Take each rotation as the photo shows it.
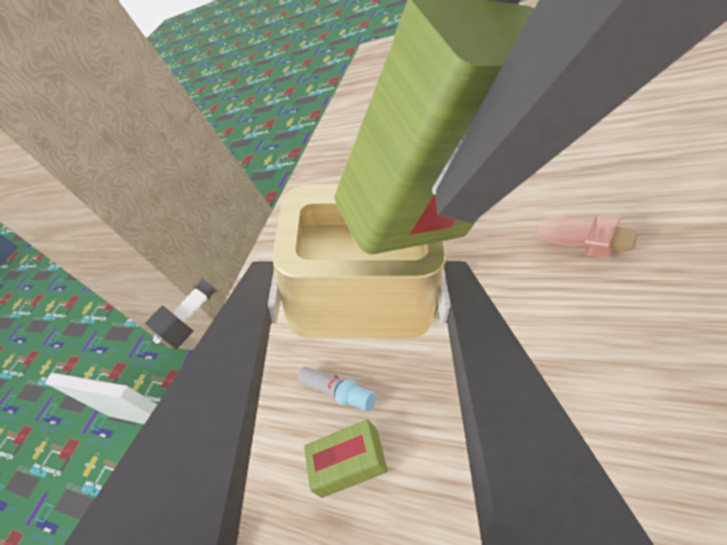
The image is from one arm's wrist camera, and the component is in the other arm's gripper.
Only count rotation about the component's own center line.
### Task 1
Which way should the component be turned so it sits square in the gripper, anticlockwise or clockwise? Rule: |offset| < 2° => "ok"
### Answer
Clockwise

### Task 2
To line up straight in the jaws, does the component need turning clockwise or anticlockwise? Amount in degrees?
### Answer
26.0° clockwise
